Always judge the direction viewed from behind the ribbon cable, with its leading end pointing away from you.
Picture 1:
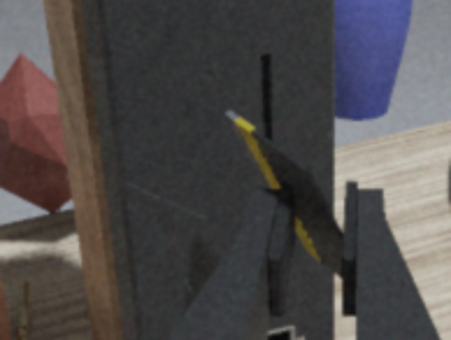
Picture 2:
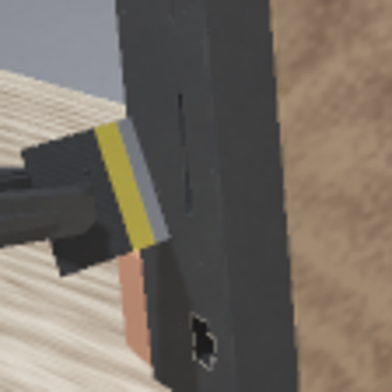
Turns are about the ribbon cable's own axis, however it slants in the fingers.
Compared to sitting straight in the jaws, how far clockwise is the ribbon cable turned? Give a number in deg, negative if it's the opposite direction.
-25
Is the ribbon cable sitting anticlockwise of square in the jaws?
yes
